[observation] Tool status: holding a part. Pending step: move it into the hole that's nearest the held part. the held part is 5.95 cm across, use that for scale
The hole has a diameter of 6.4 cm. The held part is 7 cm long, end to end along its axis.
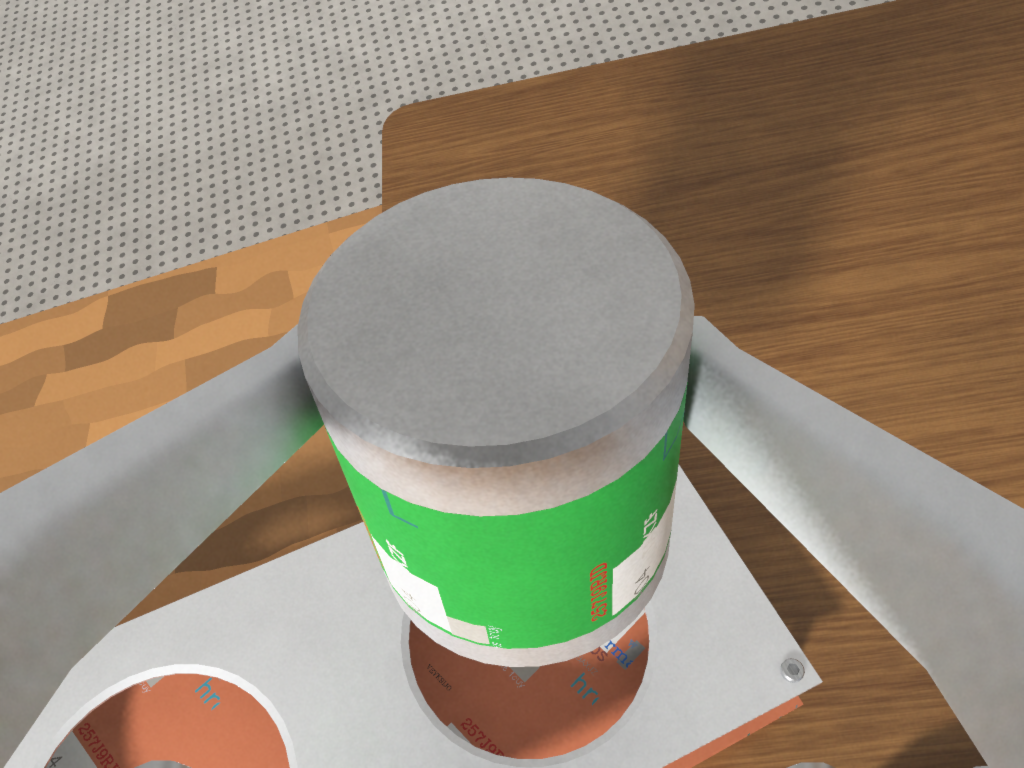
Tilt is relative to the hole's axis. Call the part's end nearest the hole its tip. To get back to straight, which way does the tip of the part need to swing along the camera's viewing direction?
Away from the camera
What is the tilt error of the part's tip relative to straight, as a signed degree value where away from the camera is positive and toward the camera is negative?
-5°
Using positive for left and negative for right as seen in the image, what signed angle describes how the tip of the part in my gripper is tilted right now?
-3°
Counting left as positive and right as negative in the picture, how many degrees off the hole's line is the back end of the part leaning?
3°
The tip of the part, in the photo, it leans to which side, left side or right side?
right
